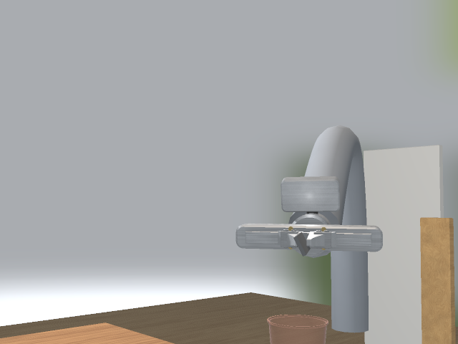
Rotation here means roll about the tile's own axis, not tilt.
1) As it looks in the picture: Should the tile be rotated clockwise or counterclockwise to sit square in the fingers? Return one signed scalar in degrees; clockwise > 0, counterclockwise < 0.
+28
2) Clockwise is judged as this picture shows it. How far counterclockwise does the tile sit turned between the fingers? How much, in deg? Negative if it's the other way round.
+28
